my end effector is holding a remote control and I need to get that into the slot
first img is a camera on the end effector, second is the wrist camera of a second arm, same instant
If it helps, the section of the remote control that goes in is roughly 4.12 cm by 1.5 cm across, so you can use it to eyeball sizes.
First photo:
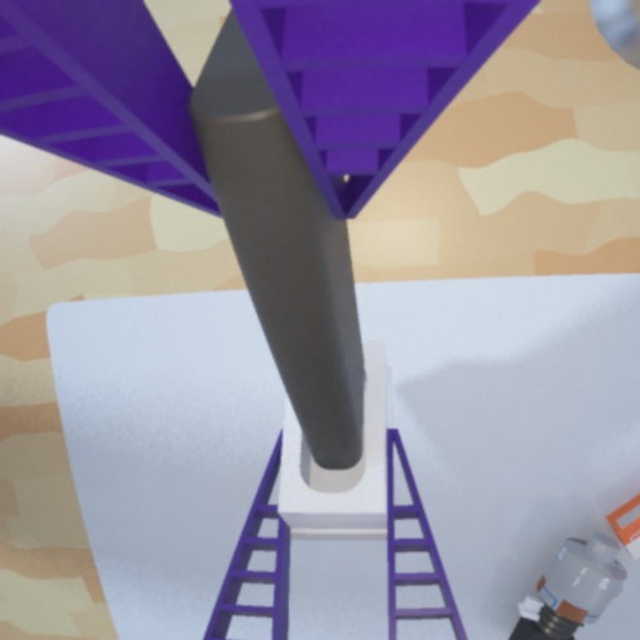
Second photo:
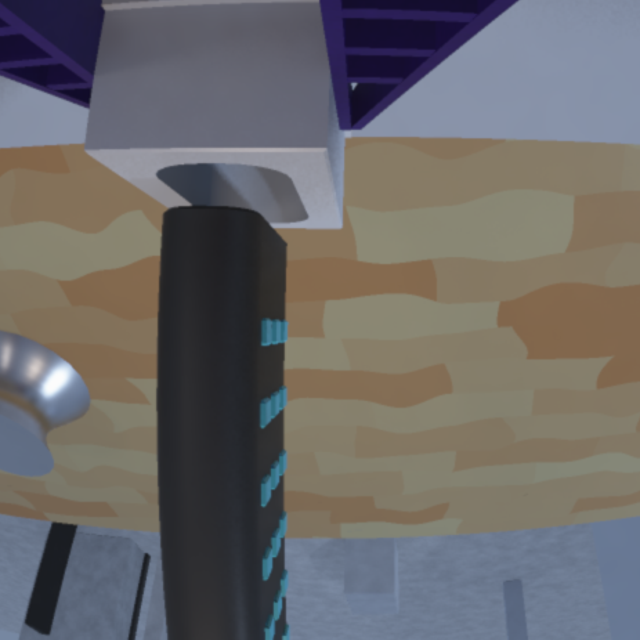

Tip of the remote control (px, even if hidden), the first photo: (339, 406)
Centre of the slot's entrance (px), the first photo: (334, 421)
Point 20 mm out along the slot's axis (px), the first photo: (325, 391)
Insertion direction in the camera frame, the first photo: [-0.02, 0.53, 0.85]
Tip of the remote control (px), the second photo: (233, 228)
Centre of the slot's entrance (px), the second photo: (242, 199)
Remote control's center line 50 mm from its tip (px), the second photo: (230, 522)
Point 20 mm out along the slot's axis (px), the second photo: (237, 322)
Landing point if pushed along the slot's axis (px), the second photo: (234, 203)
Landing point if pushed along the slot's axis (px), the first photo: (340, 412)
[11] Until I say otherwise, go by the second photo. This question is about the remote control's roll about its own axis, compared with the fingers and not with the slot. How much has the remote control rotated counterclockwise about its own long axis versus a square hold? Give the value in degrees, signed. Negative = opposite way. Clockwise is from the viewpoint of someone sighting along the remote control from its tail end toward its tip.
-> 0
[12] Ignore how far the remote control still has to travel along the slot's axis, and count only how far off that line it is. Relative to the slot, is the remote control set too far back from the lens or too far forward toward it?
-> Too far back from the lens, 3 mm.
